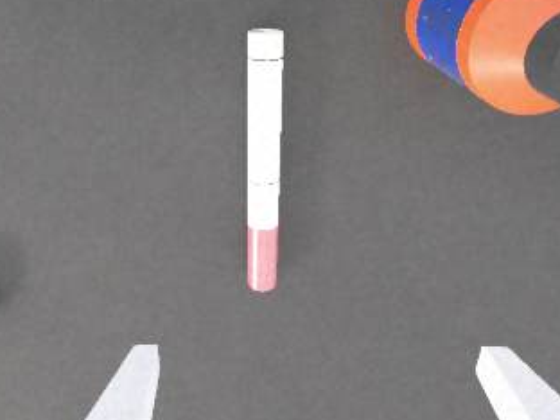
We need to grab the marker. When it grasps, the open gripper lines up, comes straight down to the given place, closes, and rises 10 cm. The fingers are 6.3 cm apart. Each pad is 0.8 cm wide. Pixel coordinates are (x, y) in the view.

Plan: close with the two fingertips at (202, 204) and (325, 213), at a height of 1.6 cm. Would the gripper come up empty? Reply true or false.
true
